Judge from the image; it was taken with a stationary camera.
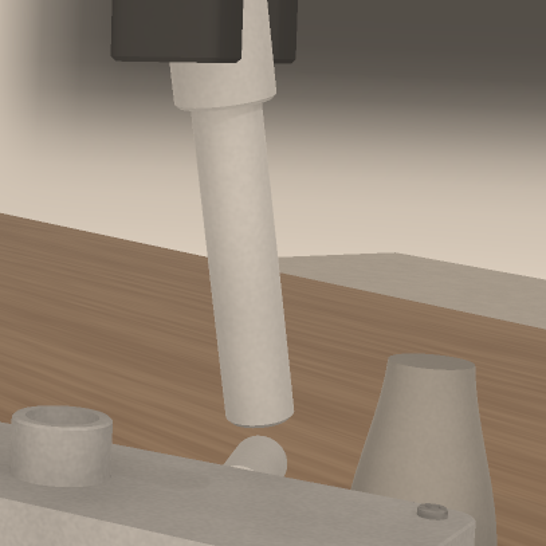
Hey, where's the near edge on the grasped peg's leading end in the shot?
[262, 427]
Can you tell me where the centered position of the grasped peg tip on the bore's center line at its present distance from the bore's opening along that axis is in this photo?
[63, 391]
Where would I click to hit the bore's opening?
[62, 416]
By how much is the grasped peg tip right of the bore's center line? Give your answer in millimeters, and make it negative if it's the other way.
28.0
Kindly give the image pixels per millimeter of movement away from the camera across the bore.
1.6
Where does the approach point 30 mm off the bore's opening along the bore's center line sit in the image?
[71, 212]
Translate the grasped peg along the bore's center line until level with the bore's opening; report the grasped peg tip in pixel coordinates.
[258, 444]
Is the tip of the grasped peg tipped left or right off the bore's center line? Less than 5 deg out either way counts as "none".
Right
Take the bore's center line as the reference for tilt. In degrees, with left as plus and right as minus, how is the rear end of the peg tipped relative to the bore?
+10°
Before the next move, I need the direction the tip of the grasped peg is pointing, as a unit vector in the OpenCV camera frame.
[0.14, 0.97, 0.22]
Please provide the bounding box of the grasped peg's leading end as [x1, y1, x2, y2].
[230, 407, 290, 428]
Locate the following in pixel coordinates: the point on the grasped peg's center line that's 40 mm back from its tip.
[229, 135]
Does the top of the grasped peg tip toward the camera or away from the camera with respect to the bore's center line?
Toward
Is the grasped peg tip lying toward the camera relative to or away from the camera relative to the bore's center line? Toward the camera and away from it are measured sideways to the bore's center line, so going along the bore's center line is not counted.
Toward
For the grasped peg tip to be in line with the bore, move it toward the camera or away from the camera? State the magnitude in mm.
Away, 9.4 mm
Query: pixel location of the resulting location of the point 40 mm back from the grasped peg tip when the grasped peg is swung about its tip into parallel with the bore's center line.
[277, 129]
